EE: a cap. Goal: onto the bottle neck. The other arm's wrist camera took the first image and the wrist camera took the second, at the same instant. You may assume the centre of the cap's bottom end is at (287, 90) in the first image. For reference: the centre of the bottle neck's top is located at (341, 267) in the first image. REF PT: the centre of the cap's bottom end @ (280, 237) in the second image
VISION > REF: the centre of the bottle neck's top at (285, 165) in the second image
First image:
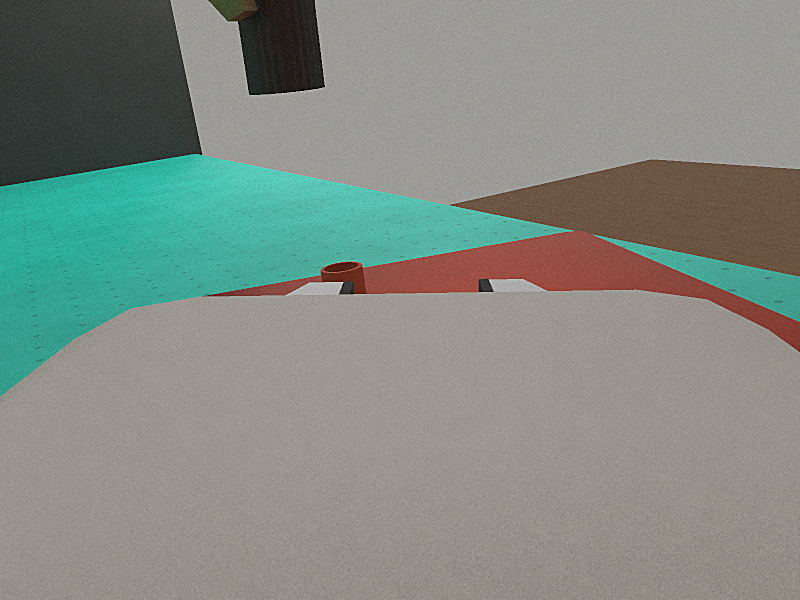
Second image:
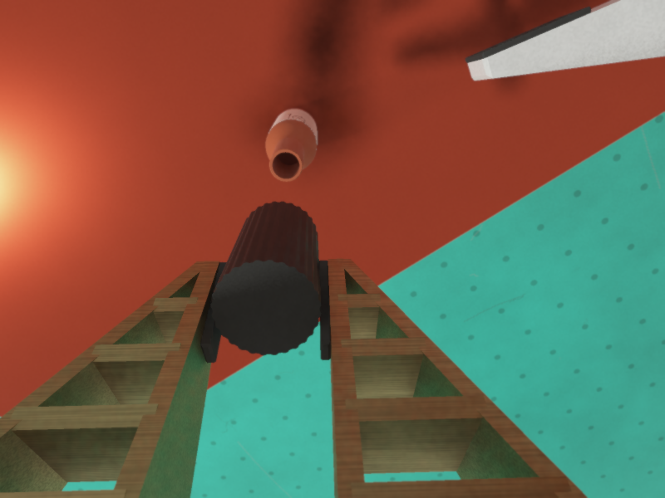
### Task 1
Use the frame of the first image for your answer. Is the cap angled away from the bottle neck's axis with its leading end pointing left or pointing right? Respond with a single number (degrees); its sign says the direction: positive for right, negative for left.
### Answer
-2

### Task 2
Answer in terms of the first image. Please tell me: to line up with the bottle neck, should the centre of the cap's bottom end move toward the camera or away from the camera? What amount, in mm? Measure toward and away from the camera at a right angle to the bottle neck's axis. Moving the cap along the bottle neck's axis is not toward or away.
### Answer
toward, 2 mm

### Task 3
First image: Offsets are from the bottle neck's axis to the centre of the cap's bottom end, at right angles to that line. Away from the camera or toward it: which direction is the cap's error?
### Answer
Away from the camera.

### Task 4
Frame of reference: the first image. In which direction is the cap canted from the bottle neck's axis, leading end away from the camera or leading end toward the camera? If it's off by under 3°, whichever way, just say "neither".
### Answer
neither

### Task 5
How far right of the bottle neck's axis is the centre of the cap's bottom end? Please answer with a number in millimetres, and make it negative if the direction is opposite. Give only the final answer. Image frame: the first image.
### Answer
-6

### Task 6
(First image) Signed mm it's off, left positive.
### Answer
6 mm
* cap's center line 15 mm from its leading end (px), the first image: (277, 19)
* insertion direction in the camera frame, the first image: [0.13, 0.94, 0.31]
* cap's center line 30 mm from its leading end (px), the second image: (267, 304)
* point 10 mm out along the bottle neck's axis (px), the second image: (283, 174)
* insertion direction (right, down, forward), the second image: [-0.03, -0.42, 0.91]
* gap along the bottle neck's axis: 42 mm
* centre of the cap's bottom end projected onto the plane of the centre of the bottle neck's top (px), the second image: (290, 184)
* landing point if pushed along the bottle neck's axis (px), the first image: (317, 268)
